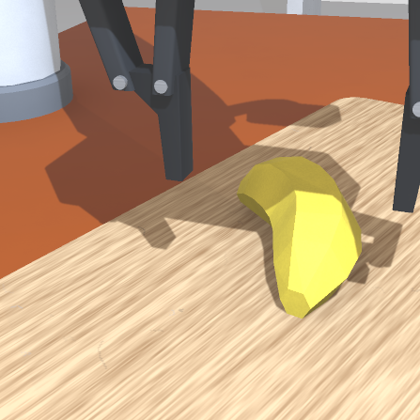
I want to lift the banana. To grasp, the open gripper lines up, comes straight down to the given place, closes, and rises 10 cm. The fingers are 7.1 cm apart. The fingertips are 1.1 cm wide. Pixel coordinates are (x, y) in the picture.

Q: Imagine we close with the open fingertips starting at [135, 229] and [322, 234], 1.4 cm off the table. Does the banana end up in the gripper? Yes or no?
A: No
